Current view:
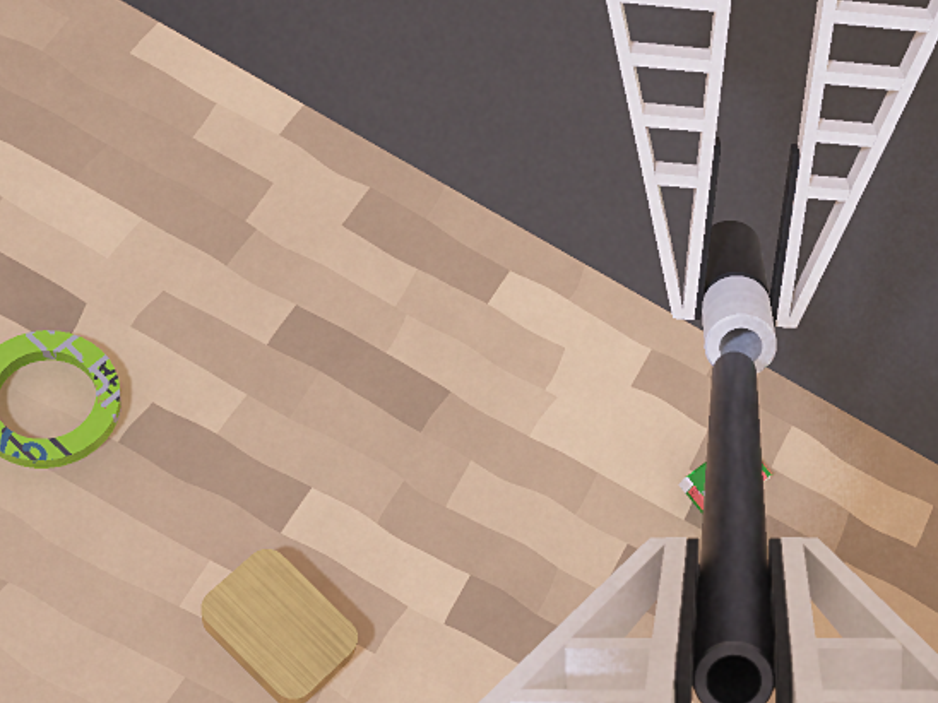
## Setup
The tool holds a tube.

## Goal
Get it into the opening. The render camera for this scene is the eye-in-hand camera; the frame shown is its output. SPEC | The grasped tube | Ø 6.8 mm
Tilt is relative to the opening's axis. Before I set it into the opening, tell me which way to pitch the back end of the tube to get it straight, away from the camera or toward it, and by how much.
Away from the camera by 16°

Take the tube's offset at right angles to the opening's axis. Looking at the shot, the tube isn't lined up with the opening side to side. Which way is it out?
Left

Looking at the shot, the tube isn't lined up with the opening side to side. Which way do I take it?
Right

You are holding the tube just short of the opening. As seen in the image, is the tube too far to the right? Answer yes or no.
No

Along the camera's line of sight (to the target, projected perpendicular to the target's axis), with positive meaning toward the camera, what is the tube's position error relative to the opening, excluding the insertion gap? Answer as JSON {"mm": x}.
{"mm": 5.1}

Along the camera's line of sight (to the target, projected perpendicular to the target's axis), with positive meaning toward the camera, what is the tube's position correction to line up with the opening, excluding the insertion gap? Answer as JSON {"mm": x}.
{"mm": -5.1}
